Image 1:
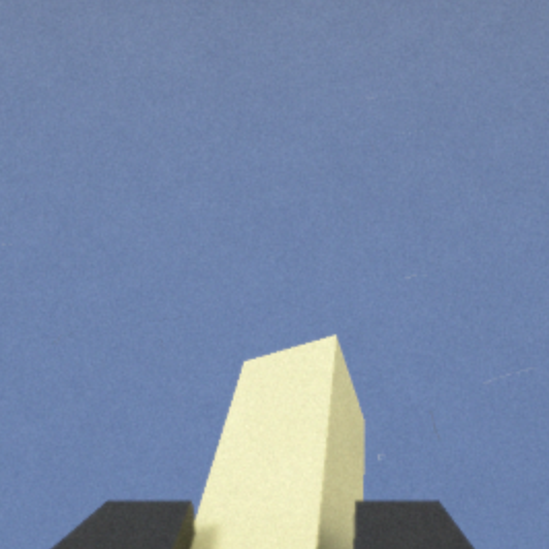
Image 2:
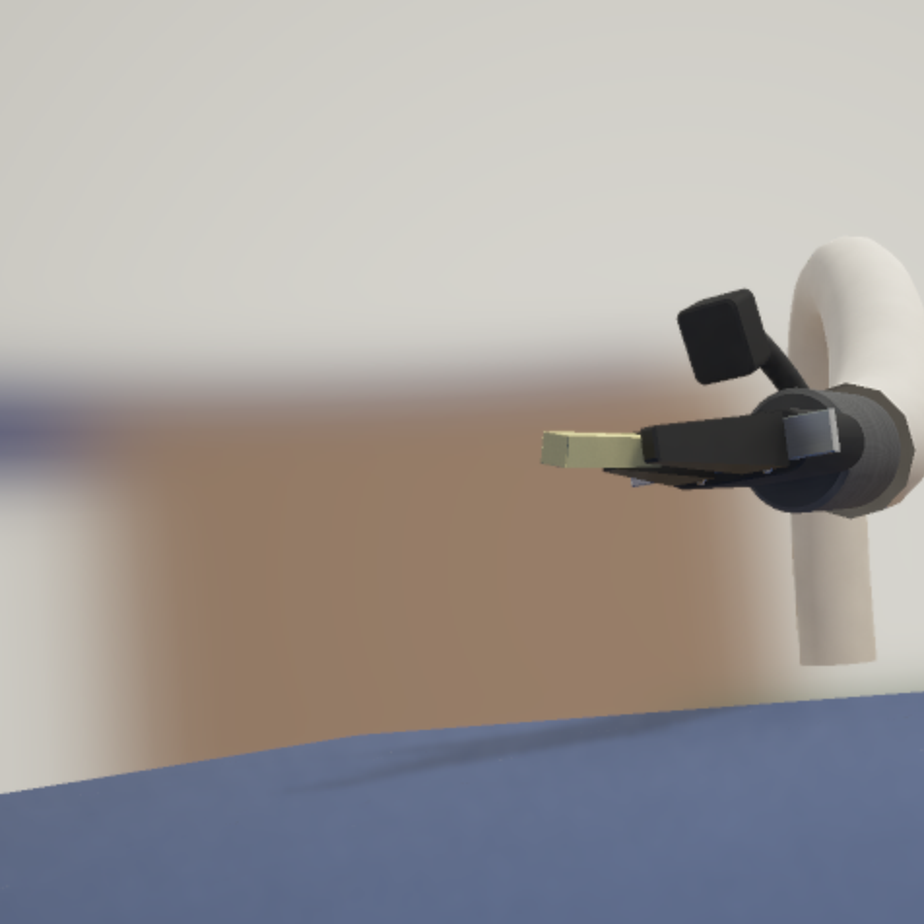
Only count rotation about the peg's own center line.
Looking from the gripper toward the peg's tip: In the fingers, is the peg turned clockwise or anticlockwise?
Anticlockwise
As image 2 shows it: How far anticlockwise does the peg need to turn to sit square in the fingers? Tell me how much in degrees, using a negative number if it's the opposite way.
17
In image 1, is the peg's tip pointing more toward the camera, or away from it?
Away
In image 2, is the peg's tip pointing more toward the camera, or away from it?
Toward
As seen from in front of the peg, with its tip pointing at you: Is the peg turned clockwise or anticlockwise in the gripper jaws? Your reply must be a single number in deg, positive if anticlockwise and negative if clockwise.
-17
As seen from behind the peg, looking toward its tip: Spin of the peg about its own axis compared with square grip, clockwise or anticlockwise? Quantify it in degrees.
Anticlockwise, 17°
